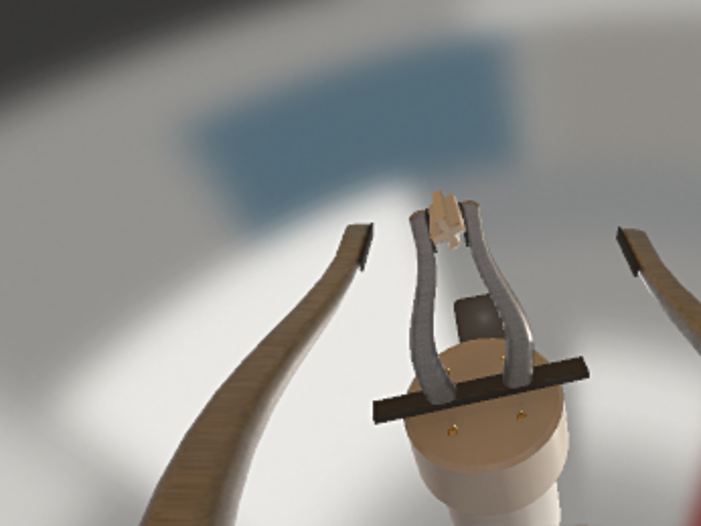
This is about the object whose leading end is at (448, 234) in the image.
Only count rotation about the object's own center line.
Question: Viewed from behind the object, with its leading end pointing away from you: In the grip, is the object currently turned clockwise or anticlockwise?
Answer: Clockwise

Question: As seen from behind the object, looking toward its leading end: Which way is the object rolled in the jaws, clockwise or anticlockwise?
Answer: Clockwise

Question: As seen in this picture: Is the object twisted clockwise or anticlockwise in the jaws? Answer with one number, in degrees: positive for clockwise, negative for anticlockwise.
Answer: -18

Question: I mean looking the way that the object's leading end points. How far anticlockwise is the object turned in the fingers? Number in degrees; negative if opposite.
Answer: -18
